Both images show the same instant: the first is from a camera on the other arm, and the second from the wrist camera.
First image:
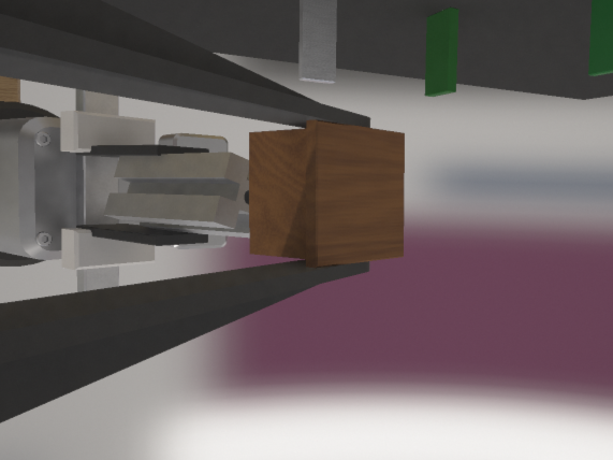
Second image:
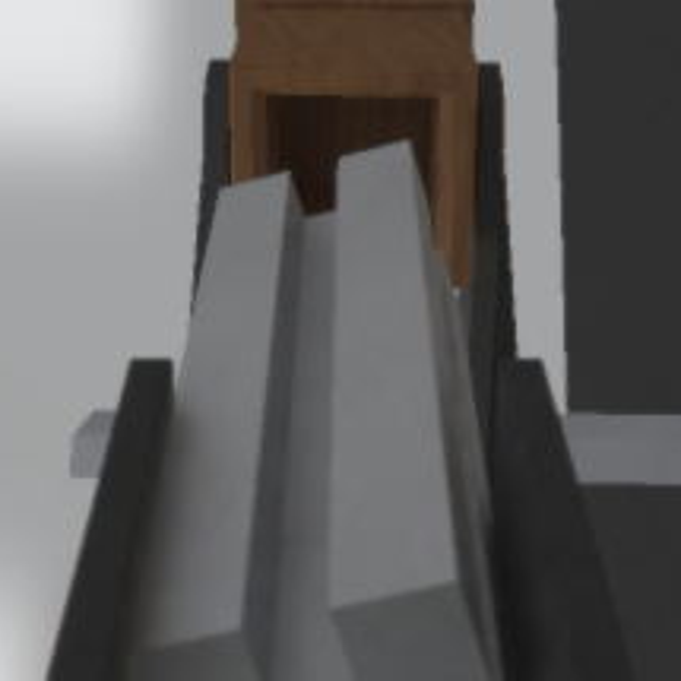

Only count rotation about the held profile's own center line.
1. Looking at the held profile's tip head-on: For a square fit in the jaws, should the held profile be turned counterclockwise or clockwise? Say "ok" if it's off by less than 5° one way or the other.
counterclockwise
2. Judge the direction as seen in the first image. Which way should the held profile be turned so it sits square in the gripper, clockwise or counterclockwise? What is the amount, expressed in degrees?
17° counterclockwise
